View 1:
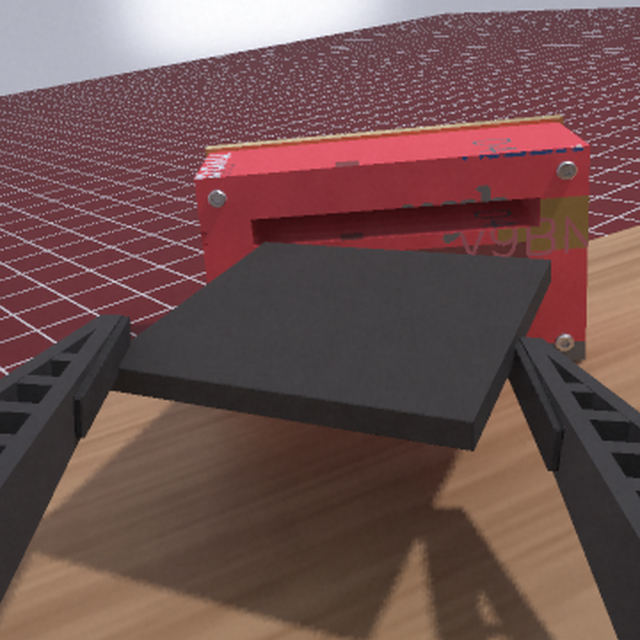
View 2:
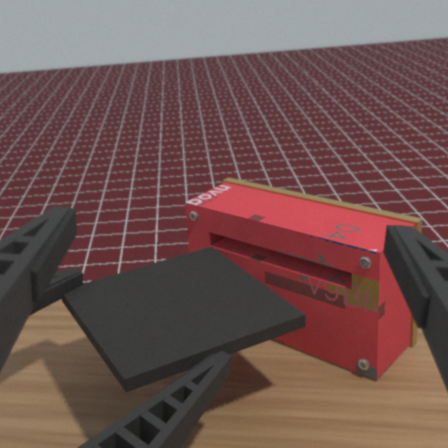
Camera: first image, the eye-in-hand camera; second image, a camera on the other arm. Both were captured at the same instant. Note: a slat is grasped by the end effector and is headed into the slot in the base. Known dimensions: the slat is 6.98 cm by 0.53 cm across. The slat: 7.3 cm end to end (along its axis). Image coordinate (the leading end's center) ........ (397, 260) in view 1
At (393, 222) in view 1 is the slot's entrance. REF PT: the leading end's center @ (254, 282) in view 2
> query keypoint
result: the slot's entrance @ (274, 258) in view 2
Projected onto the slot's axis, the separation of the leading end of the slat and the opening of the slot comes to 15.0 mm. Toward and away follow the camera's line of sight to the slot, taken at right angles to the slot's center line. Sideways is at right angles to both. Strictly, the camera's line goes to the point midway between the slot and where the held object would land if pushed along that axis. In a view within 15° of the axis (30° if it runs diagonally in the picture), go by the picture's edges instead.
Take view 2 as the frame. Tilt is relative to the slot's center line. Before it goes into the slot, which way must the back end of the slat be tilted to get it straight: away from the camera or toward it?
The back end must be tilted 16° toward the camera.
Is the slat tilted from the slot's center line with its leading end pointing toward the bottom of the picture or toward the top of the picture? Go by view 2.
down
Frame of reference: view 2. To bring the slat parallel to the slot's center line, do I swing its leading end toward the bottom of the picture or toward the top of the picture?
up
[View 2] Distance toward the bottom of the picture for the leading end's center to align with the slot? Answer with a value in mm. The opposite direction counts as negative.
-3.4
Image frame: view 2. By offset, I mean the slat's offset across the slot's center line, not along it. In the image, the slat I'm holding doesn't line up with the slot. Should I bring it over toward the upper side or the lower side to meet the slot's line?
upper
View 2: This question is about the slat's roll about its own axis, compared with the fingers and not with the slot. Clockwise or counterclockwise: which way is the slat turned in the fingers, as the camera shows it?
counterclockwise
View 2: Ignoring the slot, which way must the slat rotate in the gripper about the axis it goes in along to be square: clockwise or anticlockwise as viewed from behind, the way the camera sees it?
clockwise
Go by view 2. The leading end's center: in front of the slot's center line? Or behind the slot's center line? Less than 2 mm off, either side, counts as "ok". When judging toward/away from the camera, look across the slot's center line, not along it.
behind
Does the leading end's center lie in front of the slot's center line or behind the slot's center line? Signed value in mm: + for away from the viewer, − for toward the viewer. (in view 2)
3.4
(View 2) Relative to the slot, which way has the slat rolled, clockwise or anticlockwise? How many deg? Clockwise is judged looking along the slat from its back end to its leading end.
0°
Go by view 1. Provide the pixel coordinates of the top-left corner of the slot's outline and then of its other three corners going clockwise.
(250, 219), (540, 197), (540, 226), (253, 247)
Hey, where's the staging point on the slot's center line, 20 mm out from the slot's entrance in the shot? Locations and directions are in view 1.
(398, 248)
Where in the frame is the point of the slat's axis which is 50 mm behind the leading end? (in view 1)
(317, 347)
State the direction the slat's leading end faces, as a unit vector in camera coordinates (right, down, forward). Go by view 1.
[0.47, -0.33, 0.82]
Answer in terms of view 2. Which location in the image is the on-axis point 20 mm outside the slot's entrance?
(247, 276)
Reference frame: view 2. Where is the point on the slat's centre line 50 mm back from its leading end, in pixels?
(145, 317)
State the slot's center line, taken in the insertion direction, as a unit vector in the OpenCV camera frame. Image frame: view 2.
[0.68, -0.28, 0.68]
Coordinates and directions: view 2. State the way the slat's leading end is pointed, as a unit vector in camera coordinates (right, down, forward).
[0.90, -0.21, 0.38]
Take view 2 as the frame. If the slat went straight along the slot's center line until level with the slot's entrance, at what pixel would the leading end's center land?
(274, 268)
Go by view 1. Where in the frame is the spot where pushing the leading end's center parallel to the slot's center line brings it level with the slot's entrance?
(393, 240)
